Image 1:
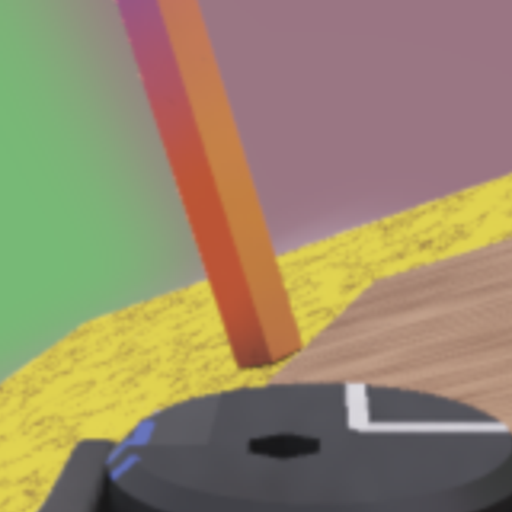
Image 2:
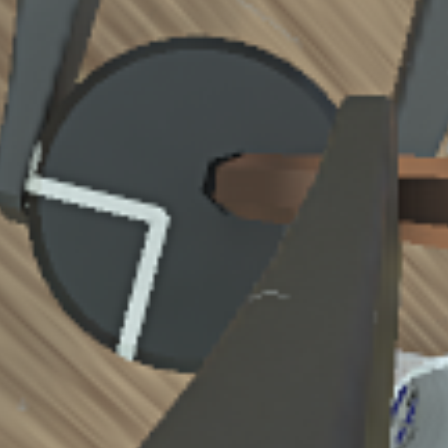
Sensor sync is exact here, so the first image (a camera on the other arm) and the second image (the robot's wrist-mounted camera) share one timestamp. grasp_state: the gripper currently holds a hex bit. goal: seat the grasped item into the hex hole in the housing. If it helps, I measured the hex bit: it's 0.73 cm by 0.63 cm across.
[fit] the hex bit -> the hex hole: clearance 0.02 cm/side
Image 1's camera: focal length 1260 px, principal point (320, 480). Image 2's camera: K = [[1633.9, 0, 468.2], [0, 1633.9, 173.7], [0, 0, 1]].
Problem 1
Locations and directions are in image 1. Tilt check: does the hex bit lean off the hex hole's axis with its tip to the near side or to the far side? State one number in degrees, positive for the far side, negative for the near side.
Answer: 1
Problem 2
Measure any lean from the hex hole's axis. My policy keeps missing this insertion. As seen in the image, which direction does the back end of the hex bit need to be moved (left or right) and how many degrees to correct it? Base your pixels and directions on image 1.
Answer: Right, 16 degrees
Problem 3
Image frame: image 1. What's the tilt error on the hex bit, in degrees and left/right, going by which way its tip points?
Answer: 16° right
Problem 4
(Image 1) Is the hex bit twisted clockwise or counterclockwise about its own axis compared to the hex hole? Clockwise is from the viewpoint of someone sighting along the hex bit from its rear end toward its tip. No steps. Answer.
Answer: counterclockwise
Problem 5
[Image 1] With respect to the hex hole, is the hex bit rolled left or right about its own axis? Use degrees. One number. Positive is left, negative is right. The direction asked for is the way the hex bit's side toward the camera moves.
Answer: -9
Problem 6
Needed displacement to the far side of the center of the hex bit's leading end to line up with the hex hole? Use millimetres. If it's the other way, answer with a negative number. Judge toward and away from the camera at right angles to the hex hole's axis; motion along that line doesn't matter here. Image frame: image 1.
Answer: -0.1
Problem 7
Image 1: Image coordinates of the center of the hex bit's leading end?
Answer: (269, 357)
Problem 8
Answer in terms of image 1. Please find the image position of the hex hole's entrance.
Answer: (284, 445)
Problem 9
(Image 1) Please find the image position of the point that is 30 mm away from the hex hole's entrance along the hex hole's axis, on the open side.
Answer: (280, 114)
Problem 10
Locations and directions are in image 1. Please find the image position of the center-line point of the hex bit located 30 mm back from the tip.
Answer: (163, 23)
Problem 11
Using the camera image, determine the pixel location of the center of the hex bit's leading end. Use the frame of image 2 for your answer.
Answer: (241, 185)
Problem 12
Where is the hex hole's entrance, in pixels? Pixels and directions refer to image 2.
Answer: (232, 183)
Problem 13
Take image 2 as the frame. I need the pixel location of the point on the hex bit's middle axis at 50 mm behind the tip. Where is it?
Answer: (393, 198)
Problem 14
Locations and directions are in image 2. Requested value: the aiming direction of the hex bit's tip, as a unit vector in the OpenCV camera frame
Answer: [-0.39, -0.02, 0.92]
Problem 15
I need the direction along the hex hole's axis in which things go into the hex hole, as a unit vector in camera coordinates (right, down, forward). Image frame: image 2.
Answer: [-0.12, 0.03, 0.99]
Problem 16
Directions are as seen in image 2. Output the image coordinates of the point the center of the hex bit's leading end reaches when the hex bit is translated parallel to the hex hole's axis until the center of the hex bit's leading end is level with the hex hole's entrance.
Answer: (243, 186)
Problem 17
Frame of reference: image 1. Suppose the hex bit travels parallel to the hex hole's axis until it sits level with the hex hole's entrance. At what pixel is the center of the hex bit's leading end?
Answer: (270, 445)
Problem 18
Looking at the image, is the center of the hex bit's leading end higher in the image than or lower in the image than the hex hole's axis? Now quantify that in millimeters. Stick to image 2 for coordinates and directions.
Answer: lower, 0.4 mm
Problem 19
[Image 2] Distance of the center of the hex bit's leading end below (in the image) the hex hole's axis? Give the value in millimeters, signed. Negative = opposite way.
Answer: 0.4
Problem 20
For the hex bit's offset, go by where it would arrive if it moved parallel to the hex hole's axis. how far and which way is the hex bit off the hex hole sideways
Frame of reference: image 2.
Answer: 1.2 mm right
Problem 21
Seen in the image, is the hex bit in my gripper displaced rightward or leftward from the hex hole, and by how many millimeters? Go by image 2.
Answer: Rightward, 1.2 mm
